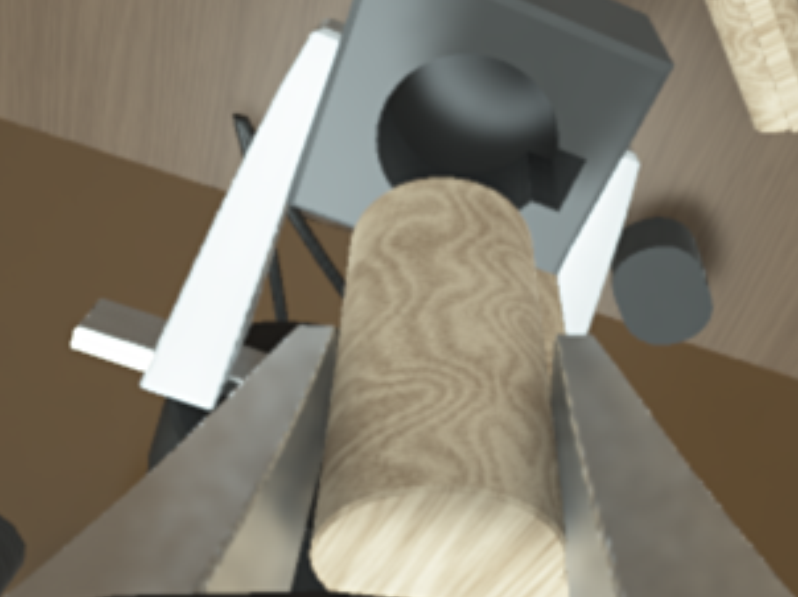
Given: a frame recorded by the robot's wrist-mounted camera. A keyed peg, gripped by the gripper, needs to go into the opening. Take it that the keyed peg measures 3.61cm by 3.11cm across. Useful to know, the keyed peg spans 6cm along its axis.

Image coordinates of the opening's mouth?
[466, 144]

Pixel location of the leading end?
[441, 251]

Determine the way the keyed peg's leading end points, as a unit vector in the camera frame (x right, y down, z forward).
[0.00, -0.68, 0.74]

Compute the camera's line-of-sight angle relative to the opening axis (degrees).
23.0°

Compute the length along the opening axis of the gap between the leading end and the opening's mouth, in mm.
29 mm

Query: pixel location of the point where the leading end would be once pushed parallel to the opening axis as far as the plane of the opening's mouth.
[449, 180]

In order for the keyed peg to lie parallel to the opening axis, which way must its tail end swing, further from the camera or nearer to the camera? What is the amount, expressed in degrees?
nearer, 8.8°

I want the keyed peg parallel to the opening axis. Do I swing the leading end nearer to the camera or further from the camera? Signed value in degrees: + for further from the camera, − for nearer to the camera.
8.8

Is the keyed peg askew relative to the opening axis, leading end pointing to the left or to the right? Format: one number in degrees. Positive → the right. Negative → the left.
-3.4

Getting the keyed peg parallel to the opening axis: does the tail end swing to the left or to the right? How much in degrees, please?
left, 3.4°

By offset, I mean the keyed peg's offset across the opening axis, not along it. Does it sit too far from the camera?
Yes.

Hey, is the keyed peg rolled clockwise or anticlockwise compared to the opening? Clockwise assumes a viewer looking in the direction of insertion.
clockwise
